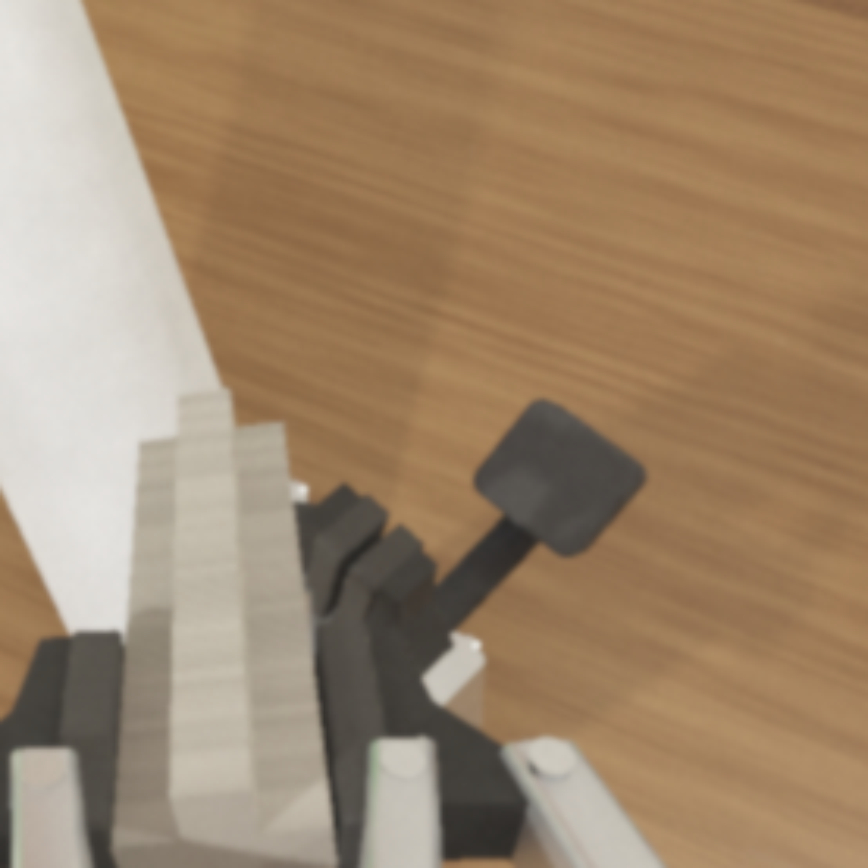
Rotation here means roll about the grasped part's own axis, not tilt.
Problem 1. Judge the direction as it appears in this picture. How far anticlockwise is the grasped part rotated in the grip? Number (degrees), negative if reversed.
+6.8
